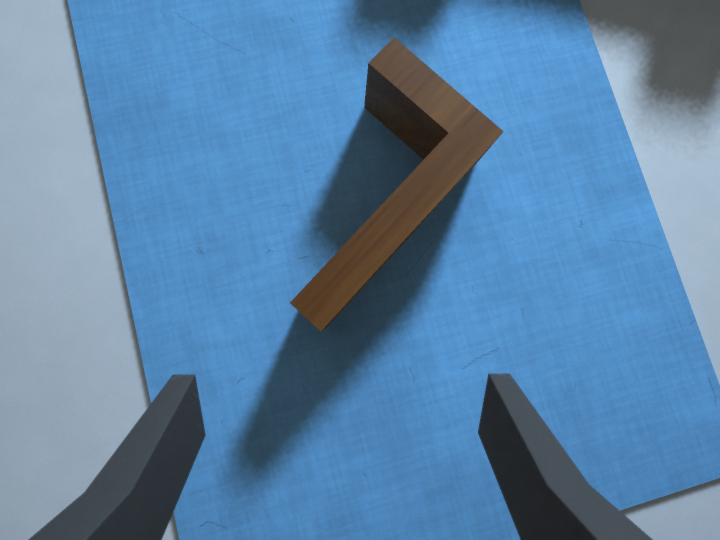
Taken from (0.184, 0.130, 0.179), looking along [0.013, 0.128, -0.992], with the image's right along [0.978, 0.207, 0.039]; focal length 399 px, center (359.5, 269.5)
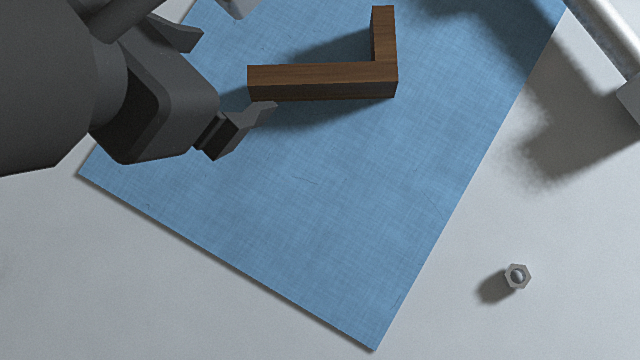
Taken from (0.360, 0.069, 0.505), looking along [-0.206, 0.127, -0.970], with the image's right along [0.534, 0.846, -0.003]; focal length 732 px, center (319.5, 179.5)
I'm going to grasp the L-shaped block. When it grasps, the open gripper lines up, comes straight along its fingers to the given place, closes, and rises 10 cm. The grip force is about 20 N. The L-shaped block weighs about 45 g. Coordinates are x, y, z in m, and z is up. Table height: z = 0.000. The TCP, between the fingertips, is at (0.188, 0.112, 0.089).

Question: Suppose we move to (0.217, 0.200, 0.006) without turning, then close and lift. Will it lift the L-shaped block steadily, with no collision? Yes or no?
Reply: No

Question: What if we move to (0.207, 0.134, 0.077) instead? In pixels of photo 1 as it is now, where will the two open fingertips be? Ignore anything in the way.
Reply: (314, 323) and (551, 323)

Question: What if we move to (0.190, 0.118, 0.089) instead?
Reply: (218, 378) and (497, 377)
